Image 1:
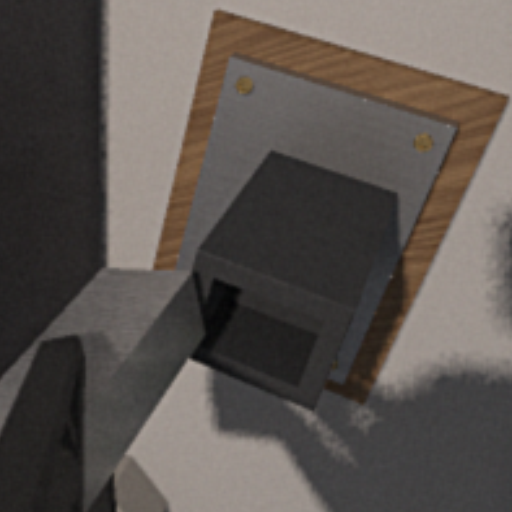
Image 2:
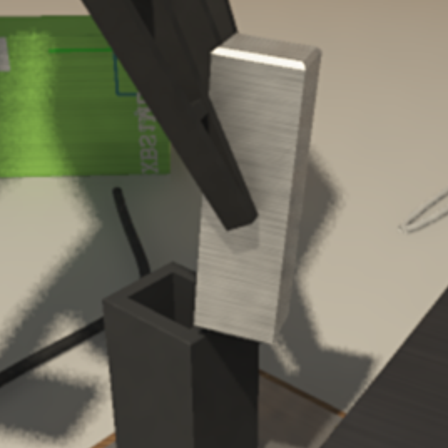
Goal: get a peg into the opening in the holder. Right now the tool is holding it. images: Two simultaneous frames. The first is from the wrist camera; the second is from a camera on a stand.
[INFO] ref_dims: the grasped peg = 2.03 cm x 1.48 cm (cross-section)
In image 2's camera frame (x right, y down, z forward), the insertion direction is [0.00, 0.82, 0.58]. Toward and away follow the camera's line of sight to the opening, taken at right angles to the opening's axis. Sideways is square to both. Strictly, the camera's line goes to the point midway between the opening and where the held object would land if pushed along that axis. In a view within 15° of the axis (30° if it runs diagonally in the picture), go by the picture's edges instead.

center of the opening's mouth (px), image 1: (256, 333)
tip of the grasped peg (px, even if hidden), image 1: (155, 297)
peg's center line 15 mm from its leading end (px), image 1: (123, 339)
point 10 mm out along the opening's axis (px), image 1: (241, 360)
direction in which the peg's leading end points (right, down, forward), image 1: [0.47, -0.51, 0.73]
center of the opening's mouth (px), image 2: (180, 299)
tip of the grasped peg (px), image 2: (241, 322)
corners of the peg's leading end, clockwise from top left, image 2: (215, 303), (283, 318), (269, 344), (199, 327)
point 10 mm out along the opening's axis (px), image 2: (179, 266)
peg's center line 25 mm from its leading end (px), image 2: (250, 234)
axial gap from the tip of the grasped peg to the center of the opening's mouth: 0.0020 m
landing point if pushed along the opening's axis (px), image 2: (241, 329)
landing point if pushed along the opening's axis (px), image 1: (159, 293)
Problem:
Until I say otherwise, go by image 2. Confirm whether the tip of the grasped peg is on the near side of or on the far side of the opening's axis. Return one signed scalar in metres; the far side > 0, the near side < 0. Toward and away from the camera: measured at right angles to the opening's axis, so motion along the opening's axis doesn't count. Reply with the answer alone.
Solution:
-0.0148
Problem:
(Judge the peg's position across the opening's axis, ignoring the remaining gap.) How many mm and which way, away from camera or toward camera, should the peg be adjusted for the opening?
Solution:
14.8 mm away from the camera.
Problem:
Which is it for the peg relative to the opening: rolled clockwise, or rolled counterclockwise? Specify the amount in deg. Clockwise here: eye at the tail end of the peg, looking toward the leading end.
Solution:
23 degrees counterclockwise
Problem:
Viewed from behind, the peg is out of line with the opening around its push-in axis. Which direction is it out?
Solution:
Counterclockwise
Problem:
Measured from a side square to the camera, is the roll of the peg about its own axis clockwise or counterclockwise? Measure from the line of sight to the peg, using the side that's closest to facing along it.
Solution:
clockwise
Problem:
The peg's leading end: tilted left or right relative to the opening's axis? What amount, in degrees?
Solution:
5 degrees left
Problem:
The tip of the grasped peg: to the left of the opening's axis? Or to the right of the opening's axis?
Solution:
right
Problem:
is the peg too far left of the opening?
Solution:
no
